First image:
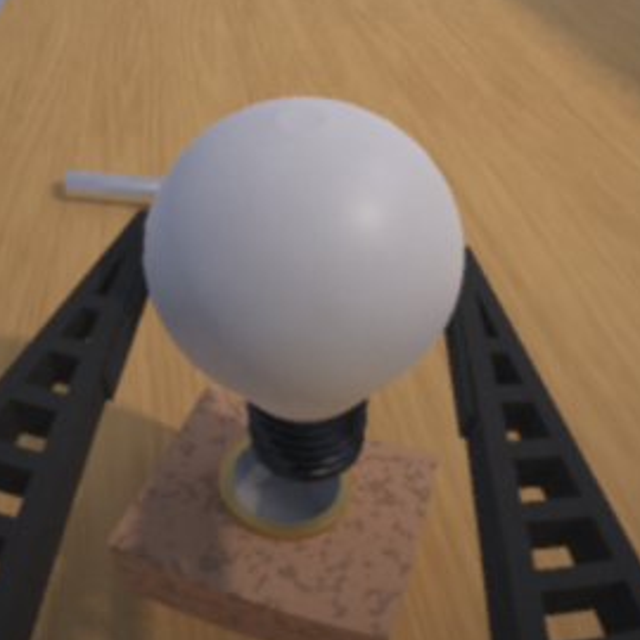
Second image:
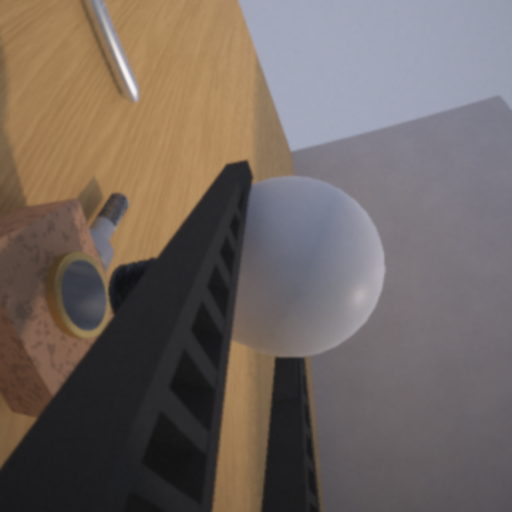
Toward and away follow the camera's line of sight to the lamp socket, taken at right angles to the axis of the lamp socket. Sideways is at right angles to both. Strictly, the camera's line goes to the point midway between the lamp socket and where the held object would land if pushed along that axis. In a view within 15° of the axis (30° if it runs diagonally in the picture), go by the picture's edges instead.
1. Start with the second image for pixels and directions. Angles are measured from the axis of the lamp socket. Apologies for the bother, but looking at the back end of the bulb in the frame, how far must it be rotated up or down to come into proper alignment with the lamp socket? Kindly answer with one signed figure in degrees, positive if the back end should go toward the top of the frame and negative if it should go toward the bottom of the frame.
-4°

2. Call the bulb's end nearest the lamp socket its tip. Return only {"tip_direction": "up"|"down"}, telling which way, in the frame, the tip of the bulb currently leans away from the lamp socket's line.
{"tip_direction": "down"}

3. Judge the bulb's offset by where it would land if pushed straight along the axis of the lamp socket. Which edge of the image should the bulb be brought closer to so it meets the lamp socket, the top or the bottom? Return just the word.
top

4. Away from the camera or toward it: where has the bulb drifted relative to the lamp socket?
Away from it

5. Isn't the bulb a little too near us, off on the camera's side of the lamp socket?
No

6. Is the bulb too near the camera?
No

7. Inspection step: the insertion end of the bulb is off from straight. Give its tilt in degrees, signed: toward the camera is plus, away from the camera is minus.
-3°
